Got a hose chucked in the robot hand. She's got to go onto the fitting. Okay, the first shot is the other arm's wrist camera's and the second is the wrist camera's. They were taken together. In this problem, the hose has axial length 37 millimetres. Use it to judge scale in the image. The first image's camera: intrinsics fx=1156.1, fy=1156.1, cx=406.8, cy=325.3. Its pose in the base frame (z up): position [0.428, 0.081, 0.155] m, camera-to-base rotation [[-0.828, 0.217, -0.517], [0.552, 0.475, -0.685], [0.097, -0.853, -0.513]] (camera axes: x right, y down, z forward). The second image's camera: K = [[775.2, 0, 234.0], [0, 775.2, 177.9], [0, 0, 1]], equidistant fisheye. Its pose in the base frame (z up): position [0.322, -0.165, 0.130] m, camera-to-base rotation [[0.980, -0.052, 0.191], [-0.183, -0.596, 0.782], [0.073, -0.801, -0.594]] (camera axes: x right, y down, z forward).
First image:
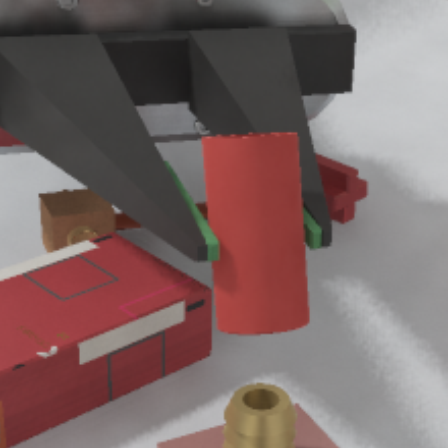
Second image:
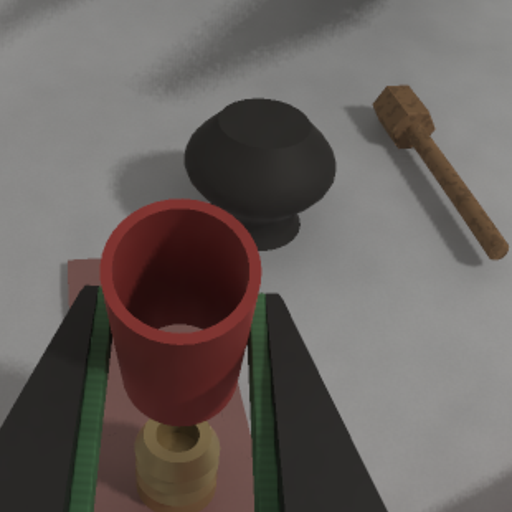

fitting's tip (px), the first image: (261,399)
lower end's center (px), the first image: (263,325)
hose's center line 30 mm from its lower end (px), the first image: (252,171)
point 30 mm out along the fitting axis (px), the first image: (266,269)
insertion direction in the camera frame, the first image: [-0.10, 0.85, 0.51]
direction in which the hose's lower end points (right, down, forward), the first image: [0.05, 0.98, 0.20]
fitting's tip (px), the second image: (177,434)
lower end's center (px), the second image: (180,370)
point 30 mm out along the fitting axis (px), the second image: (182,315)
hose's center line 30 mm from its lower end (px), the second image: (180,292)
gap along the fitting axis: 0.0176 m
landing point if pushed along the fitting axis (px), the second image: (177,434)
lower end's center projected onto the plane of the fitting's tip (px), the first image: (260,399)

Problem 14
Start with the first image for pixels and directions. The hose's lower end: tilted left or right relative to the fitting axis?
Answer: right

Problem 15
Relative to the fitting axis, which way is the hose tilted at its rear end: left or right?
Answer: left

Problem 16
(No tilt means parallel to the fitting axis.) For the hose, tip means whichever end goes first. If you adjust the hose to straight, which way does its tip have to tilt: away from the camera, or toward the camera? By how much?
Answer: Away from the camera, 20 degrees

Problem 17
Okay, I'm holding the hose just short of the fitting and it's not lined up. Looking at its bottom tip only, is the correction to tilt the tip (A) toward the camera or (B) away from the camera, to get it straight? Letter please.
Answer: B
